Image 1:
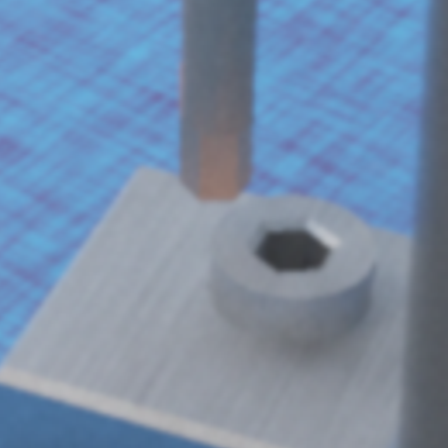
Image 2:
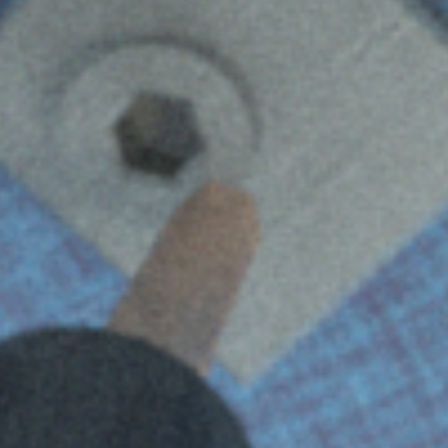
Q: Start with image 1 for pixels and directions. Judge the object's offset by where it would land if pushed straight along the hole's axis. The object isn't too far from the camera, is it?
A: Yes, it is.

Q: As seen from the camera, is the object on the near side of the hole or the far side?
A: far

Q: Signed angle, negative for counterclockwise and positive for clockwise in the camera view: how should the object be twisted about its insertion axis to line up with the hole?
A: -6°

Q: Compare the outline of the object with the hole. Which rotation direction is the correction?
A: Counterclockwise

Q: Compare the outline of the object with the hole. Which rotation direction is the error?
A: Clockwise

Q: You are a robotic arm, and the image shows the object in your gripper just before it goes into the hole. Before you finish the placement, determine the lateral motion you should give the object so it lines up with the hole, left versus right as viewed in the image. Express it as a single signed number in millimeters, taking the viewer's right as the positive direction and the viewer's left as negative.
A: +9.3 mm

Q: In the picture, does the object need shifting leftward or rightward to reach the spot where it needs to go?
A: It needs shifting rightward.

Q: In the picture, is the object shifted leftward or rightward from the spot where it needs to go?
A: It's shifted leftward.
